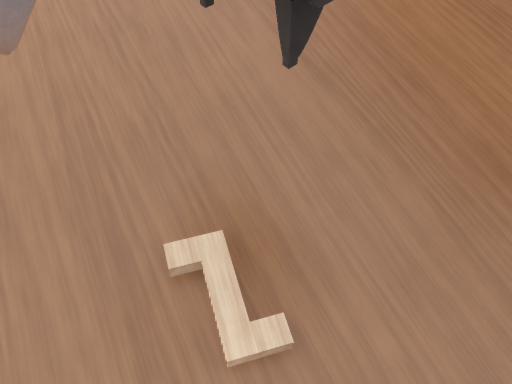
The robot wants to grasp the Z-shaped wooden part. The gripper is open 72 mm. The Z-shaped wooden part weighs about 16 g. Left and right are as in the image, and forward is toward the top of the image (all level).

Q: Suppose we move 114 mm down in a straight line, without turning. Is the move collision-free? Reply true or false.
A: false
